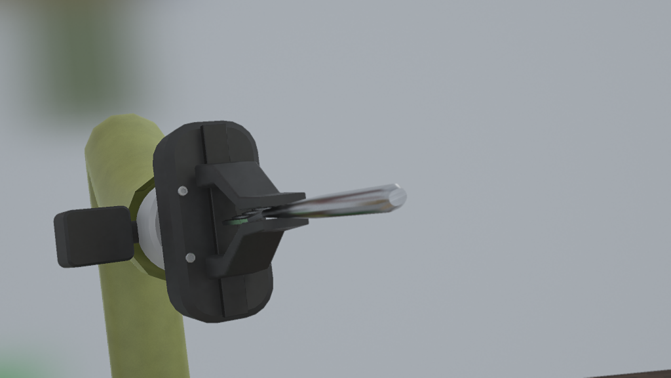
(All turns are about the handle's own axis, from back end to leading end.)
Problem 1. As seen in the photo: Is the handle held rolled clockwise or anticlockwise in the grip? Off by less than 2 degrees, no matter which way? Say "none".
anticlockwise
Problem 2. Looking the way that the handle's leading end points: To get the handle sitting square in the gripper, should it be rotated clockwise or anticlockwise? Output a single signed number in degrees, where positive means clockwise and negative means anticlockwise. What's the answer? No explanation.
-15
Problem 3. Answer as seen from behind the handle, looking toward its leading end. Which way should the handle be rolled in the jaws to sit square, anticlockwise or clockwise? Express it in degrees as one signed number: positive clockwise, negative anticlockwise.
-15
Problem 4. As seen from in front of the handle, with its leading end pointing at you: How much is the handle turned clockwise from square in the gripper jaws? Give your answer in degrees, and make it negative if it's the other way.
-15
